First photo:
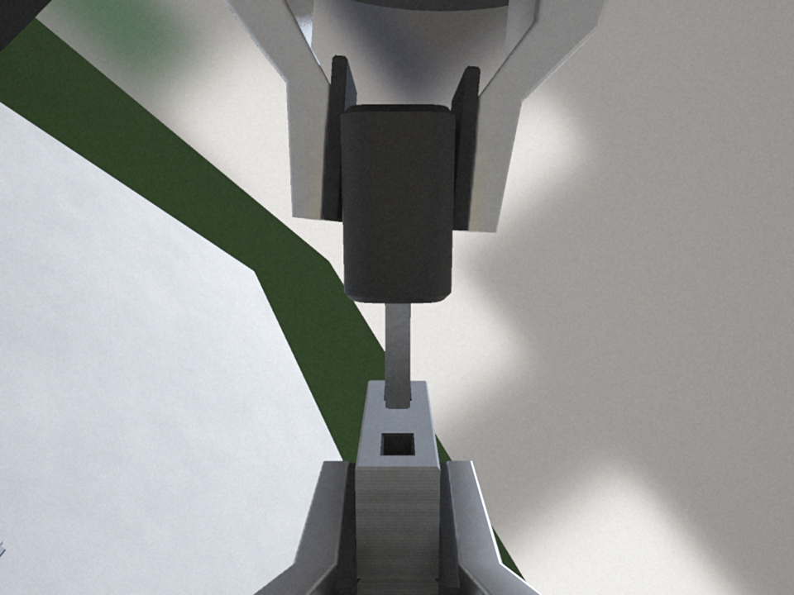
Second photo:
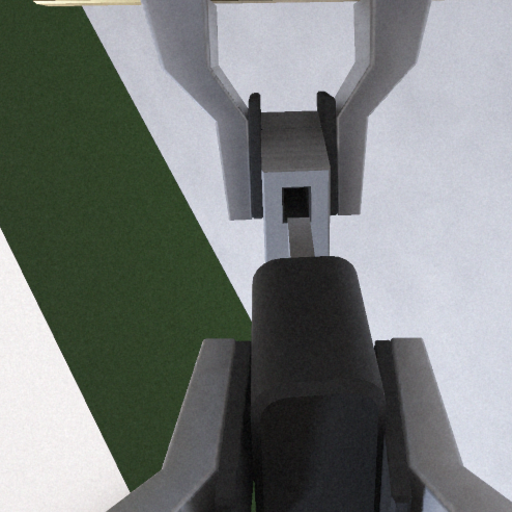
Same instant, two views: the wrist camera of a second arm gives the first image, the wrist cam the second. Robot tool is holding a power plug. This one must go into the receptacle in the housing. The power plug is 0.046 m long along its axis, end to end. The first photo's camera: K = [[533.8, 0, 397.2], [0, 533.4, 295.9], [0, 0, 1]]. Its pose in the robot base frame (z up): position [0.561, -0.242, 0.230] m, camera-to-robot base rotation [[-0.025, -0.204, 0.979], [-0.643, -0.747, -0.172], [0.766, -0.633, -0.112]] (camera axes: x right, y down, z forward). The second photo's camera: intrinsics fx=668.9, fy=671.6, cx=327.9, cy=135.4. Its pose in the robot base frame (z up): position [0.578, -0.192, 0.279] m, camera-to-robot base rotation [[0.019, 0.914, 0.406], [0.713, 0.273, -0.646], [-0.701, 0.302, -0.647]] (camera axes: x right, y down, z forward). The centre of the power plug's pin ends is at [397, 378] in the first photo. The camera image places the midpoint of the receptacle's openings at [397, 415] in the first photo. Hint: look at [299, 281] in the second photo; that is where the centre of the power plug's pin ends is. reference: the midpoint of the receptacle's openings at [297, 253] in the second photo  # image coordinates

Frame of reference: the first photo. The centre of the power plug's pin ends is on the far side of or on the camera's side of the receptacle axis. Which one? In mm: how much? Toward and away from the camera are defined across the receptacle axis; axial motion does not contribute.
1.8 mm to the far side
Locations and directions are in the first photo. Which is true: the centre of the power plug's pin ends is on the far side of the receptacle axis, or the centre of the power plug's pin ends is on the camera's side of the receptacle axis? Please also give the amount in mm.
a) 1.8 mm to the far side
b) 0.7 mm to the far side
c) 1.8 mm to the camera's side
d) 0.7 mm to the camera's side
a
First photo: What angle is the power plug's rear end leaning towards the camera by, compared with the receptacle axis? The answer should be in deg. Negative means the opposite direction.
0
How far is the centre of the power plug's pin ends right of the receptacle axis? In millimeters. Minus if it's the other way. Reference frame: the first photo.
0.0
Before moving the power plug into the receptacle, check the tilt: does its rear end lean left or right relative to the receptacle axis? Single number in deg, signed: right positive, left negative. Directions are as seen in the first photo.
0
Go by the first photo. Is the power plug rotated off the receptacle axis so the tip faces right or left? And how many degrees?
0°
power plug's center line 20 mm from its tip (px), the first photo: [397, 272]
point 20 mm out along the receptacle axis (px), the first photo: [397, 310]
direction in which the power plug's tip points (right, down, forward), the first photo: [0.00, 0.98, 0.20]
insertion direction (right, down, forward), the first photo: [0.00, 0.98, 0.20]
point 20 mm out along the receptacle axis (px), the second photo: [303, 319]
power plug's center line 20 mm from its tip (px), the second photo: [306, 354]
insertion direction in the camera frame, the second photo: [-0.10, -0.40, 0.91]
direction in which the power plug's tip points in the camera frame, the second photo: [-0.10, -0.40, 0.91]
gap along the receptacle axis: 6.5 mm
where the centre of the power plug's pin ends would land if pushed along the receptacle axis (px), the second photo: [297, 261]
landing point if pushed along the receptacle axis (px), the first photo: [397, 411]
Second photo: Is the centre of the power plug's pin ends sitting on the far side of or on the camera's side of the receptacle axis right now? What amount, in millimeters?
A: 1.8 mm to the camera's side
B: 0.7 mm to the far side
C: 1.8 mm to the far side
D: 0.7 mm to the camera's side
C
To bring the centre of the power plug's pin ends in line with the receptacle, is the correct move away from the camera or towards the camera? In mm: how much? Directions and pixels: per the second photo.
1.8 mm towards
